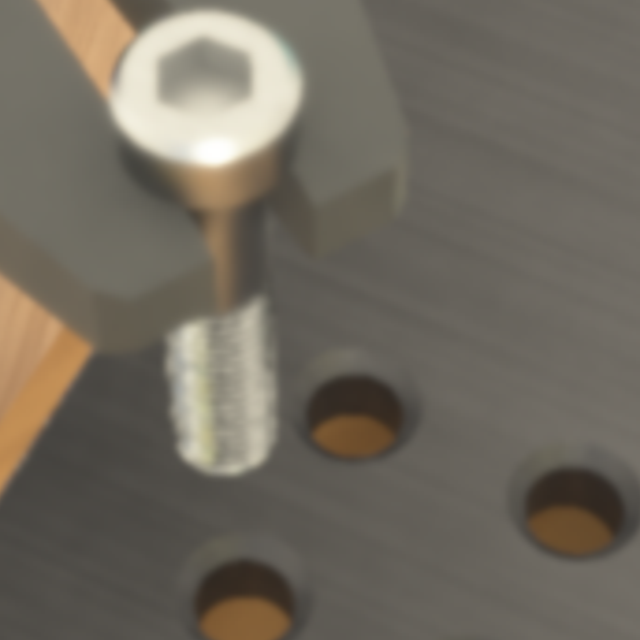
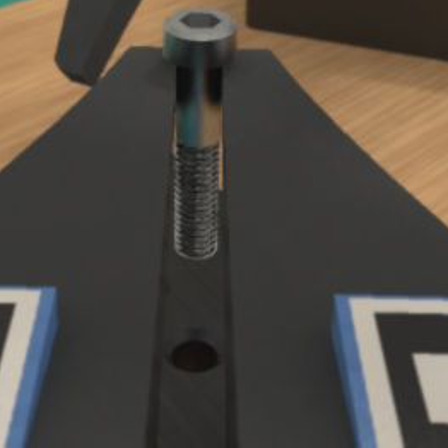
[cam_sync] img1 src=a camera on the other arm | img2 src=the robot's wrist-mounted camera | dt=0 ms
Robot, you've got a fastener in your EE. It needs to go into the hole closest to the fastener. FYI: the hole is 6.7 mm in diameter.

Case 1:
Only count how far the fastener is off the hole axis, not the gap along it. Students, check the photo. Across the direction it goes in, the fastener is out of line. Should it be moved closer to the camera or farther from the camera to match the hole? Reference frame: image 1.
Closer
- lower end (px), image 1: [225, 433]
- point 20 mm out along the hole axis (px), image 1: [239, 437]
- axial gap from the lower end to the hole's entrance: 18.1 mm
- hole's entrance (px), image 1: [244, 595]
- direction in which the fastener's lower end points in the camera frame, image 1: [0.04, 0.52, 0.85]
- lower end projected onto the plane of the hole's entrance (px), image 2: [194, 357]
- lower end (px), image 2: [195, 247]
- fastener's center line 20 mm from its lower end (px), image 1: [214, 238]
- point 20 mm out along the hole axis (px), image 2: [195, 229]
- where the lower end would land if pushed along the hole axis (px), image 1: [231, 576]
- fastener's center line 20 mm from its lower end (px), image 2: [198, 116]
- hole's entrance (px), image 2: [194, 349]
